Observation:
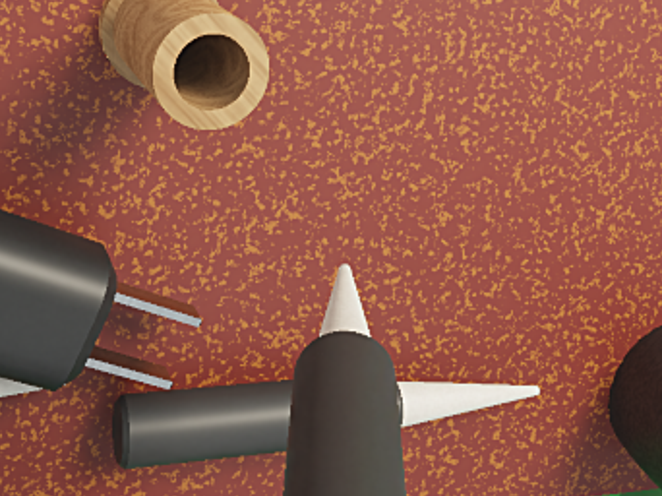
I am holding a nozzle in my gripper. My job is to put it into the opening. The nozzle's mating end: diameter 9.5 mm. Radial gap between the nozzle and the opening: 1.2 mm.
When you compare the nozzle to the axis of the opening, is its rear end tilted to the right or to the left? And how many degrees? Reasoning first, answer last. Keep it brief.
Tip at (344, 269)
50 mm back along its center line: (344, 438)
If it were straight, that would be at (489, 423)
The difference has a component of 136.8 px to the left
At about 7.72 px/mm, that's 136.8 / 7.72 = 17.7 mm
Its rear end leans asin(17.7 / 50) = 21° that way, so its tip points to the right
Final answer: 21° left
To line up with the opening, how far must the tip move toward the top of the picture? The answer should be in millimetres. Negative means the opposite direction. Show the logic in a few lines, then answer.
Tip at (344, 269), opening at (212, 72)
Gap along the axis ≈ 0.5 mm
Pushed straight in, it lands at (343, 268)
Its miss has a component of 211.3 px toward the bottom of the picture
Scale that way ≈ 6.08 px/mm
Offset = 211.3 / 6.08 = 34.8 mm
Final answer: 34.8
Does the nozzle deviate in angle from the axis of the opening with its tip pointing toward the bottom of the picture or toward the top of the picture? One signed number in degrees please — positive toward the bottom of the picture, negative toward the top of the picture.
0
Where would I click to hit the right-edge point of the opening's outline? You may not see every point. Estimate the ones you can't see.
(249, 69)
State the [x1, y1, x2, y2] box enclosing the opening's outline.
[173, 33, 249, 109]
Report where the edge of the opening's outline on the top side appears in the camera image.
(211, 33)
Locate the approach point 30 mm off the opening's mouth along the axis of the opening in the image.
(270, 123)
